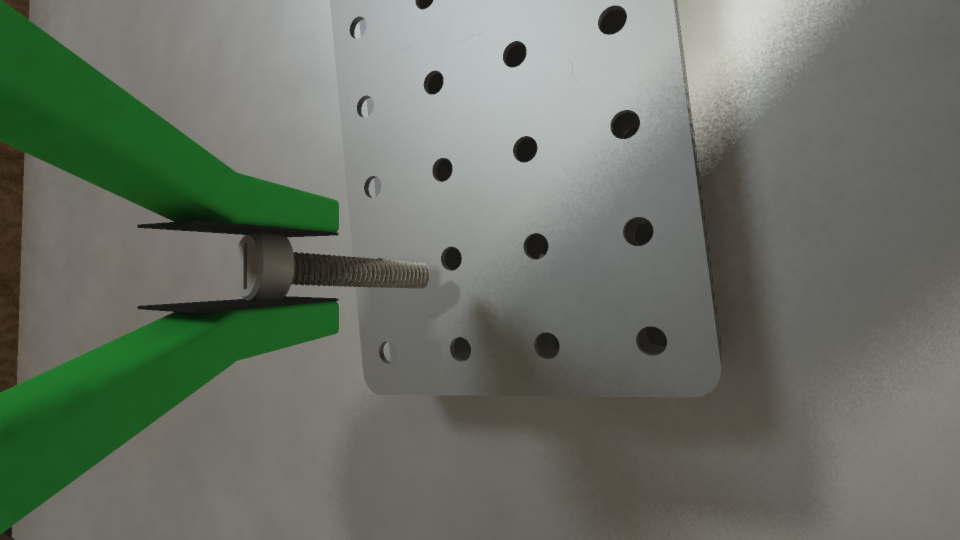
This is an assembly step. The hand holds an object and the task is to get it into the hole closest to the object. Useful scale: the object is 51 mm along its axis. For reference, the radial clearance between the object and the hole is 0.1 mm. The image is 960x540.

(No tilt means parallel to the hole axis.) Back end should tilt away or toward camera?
toward
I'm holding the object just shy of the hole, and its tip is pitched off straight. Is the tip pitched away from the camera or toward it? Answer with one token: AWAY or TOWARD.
TOWARD
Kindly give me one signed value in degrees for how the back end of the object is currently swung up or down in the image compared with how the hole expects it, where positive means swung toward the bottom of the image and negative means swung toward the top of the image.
-3°
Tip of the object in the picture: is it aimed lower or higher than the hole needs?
lower
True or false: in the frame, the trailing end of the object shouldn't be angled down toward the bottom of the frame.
False
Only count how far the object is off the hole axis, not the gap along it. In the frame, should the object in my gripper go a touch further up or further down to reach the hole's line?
up
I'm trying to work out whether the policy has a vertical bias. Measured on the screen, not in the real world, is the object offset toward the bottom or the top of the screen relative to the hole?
Bottom
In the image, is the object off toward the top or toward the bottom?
Bottom
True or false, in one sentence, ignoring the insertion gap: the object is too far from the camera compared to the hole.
False, it is not too far from the camera.
